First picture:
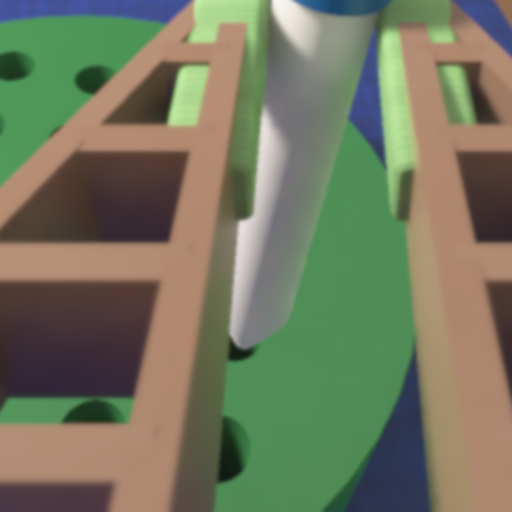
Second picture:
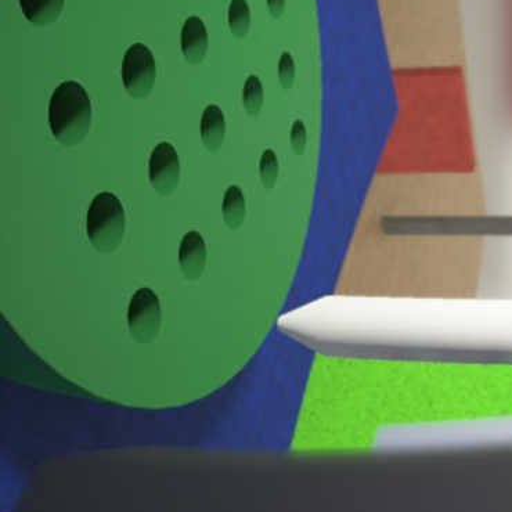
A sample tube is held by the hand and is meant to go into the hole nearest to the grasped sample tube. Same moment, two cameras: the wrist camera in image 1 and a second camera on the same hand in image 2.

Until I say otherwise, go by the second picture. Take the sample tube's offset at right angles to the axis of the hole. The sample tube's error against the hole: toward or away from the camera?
Away
